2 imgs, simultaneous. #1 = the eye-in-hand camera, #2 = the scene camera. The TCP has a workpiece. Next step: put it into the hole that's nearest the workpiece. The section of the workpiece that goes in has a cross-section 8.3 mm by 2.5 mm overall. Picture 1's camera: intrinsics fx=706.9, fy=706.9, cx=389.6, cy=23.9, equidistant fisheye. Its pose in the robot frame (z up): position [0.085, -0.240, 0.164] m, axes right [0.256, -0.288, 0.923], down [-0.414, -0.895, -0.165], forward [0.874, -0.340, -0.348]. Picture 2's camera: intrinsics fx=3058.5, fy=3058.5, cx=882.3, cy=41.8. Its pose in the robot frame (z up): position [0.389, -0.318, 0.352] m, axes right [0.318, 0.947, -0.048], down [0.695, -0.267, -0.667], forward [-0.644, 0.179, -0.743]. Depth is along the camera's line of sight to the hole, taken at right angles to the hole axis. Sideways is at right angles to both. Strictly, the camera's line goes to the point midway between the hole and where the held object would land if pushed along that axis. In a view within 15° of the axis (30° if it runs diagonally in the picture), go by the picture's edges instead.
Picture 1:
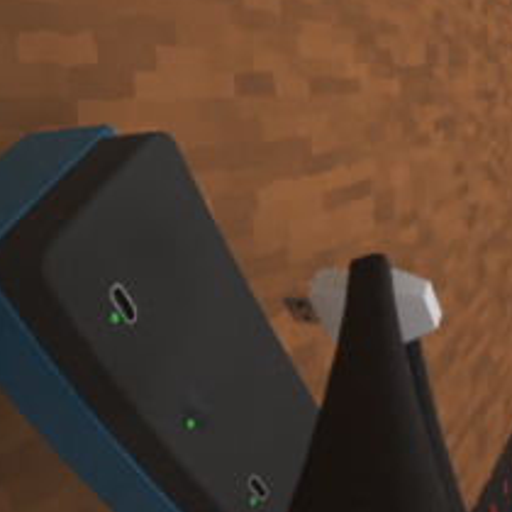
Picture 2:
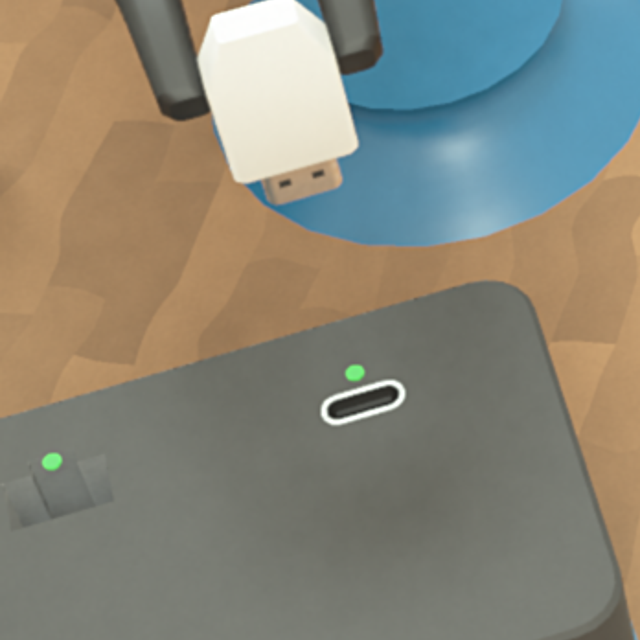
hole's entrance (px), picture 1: (123, 304)
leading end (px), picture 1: (290, 306)
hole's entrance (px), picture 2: (363, 402)
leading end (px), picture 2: (305, 189)
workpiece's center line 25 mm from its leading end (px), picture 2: (259, 36)
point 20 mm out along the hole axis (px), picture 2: (332, 301)
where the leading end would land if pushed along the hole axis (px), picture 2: (370, 409)
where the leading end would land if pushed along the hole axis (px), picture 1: (125, 297)

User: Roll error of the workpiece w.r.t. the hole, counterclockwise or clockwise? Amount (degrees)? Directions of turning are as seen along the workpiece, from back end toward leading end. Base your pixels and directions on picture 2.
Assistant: 0 degrees

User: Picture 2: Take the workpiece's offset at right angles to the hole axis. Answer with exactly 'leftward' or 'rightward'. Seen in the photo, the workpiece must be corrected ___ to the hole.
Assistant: leftward

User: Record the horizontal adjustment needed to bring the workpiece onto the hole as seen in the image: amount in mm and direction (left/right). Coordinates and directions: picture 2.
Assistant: 1 mm left

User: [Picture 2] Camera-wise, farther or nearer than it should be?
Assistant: Nearer

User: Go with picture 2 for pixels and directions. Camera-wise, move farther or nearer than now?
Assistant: Farther

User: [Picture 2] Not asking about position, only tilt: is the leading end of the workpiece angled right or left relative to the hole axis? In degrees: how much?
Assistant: 0 degrees

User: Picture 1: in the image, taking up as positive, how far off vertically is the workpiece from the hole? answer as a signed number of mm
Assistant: +1 mm
